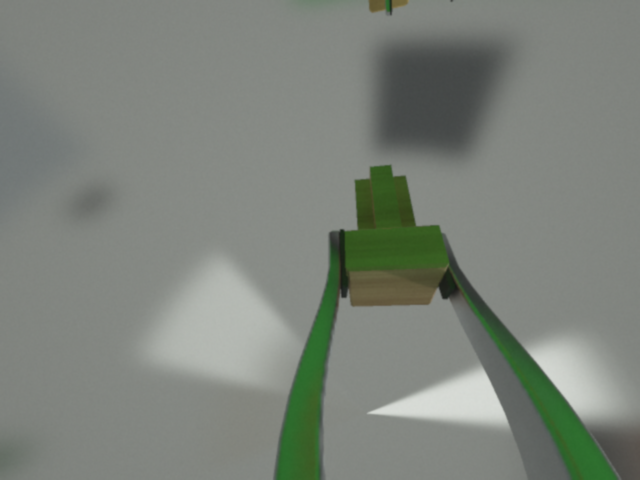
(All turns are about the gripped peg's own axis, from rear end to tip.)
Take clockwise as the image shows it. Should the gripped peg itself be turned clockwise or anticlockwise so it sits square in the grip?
Clockwise
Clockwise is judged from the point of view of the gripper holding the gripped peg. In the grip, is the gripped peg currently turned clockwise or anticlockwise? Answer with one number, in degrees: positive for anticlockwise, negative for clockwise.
8
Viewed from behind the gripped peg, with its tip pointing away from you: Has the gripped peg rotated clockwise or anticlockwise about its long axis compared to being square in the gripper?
Anticlockwise
